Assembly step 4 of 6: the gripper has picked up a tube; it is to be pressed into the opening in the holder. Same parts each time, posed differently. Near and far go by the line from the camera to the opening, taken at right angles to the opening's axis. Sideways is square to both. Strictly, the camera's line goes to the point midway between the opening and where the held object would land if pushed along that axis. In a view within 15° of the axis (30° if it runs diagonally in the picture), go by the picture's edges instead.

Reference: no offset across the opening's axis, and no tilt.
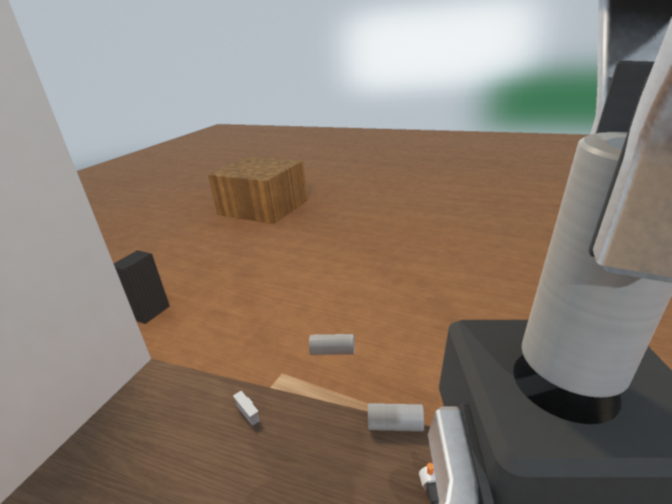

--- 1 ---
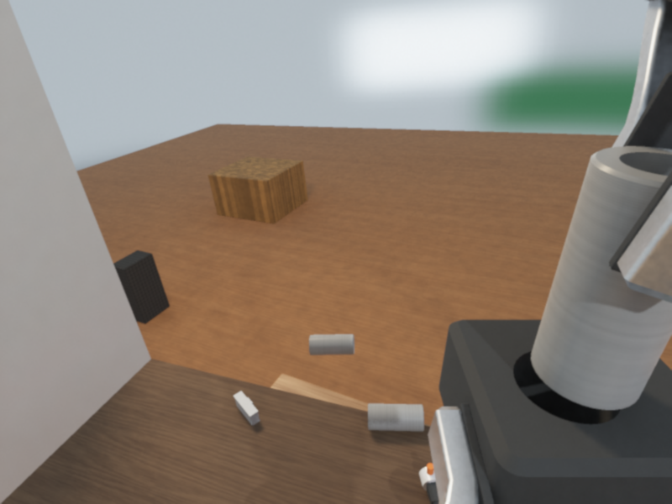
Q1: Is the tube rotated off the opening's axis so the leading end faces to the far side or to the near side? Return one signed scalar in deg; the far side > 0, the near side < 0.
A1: 1.5
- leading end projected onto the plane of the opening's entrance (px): [576, 386]
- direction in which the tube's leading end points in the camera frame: [0.01, 0.86, 0.51]

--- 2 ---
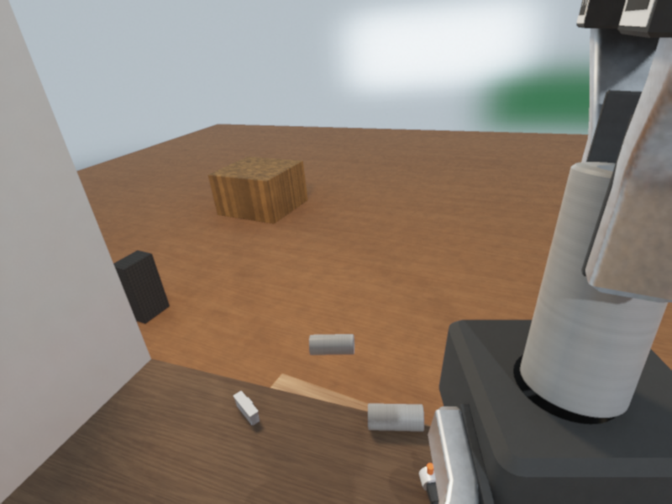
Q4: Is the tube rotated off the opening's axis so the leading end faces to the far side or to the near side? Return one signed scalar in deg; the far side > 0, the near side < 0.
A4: -8.6
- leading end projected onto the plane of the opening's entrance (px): [569, 389]
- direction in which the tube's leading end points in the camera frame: [-0.06, 0.93, 0.35]
